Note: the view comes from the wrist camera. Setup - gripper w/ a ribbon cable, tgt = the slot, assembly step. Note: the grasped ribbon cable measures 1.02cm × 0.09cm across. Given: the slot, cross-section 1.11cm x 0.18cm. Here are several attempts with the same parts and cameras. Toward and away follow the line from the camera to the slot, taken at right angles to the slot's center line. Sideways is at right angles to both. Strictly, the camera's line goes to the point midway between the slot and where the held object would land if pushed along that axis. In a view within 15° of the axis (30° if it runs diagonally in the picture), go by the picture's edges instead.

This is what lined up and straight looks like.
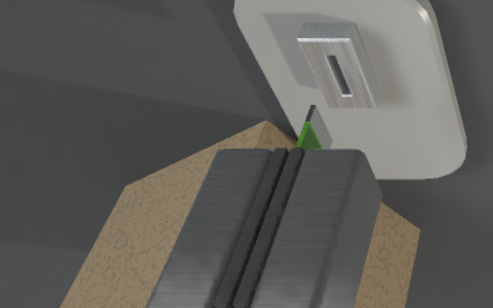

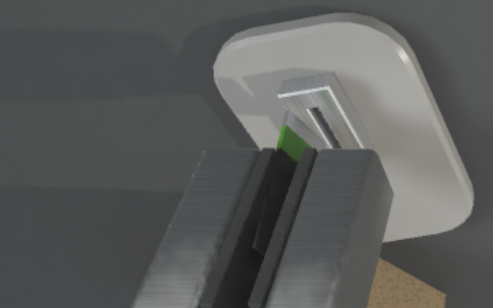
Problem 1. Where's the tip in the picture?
[306, 127]
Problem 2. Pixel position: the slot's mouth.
[325, 130]
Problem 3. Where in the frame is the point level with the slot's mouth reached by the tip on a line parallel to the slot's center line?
[309, 119]

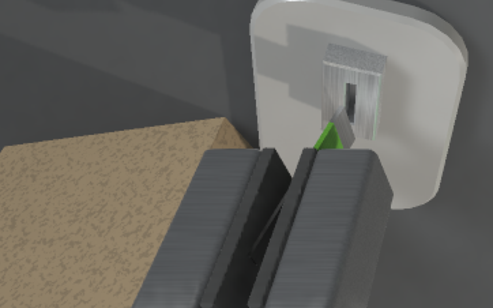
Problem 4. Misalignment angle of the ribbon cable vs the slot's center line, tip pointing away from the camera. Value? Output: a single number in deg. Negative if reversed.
-9
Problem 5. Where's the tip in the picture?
[347, 122]
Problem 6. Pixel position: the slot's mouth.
[349, 104]
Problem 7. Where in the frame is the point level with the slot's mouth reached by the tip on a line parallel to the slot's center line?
[350, 113]

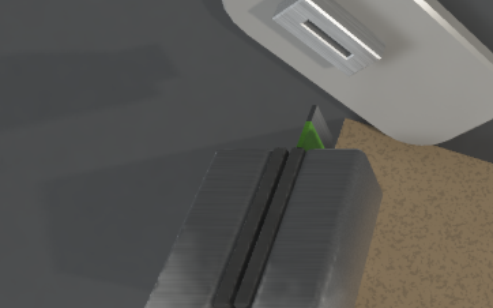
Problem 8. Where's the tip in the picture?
[323, 123]
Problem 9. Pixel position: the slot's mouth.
[327, 40]
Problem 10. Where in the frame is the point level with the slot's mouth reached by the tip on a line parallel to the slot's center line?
[350, 48]

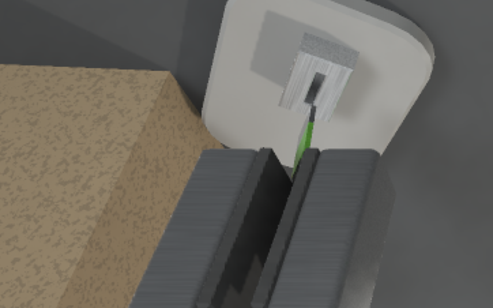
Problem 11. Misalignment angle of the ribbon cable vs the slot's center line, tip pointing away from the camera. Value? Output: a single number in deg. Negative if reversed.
6
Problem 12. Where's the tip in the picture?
[307, 121]
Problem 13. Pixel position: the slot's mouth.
[314, 89]
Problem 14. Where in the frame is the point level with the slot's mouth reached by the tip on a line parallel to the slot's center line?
[318, 87]

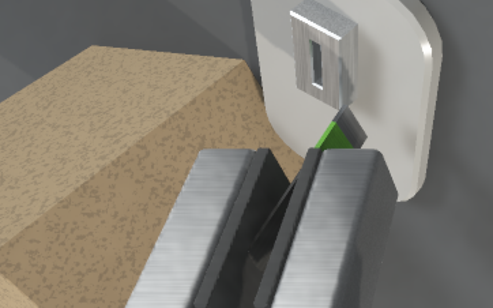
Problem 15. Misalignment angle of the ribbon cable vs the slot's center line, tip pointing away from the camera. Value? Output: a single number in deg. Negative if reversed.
-8
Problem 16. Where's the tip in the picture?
[355, 120]
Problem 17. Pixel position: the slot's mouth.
[316, 65]
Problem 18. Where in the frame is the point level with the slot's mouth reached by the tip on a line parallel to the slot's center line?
[360, 116]

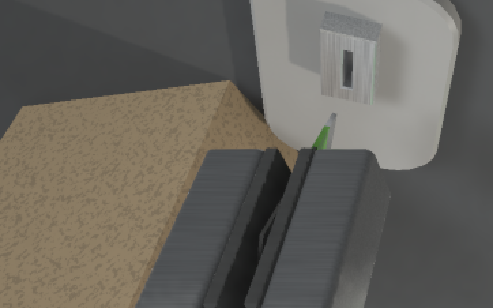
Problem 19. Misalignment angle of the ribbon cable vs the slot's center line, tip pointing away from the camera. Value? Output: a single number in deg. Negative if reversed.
13
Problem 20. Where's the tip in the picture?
[331, 133]
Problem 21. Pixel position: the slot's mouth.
[347, 70]
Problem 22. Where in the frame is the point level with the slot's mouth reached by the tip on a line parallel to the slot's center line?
[345, 89]
